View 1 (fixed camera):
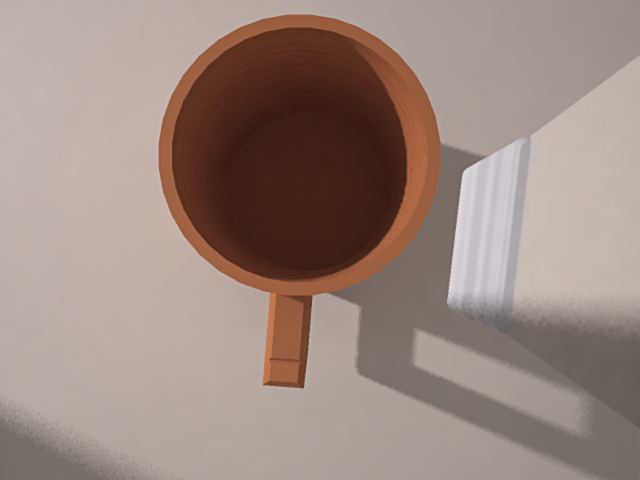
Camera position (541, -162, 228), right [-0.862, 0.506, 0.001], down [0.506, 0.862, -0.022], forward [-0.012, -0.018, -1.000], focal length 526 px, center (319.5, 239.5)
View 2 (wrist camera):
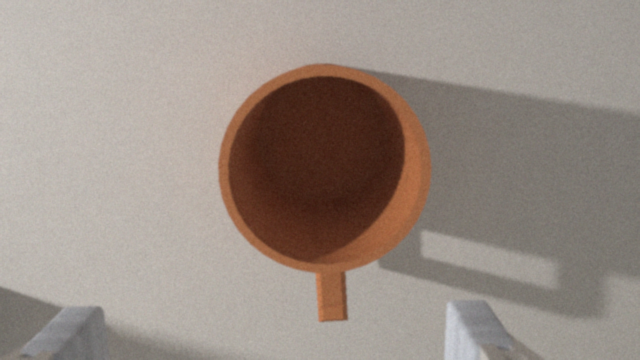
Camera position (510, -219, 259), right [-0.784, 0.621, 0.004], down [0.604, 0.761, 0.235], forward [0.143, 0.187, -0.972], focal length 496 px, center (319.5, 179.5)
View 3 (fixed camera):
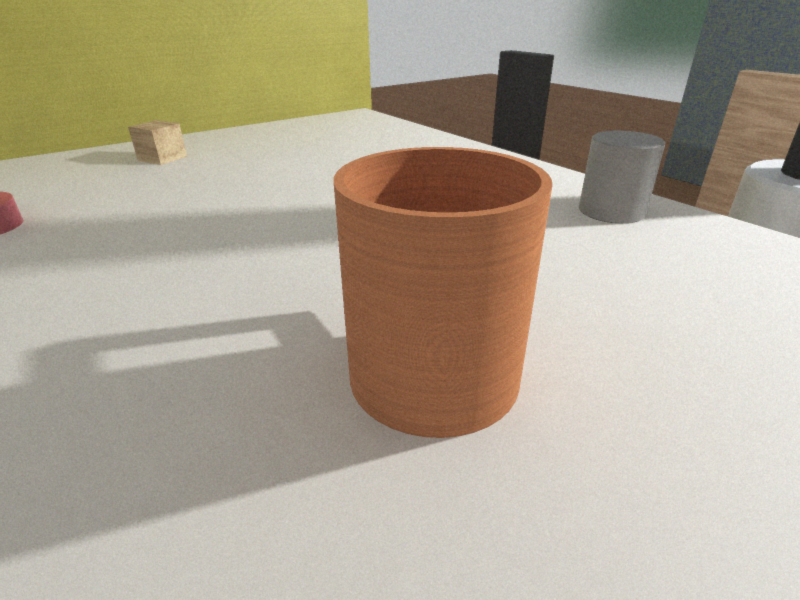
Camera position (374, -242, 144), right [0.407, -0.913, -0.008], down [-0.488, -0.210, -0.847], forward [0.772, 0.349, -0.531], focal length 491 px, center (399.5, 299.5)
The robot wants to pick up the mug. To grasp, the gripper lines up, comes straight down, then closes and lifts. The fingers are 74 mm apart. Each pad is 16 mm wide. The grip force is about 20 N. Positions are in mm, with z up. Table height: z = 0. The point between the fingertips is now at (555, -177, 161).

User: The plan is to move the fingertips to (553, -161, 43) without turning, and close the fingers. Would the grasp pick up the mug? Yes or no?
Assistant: Yes

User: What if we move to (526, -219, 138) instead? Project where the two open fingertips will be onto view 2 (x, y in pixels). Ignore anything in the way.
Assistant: (113, 104) and (419, 99)

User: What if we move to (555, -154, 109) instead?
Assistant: (222, 306) and (447, 303)
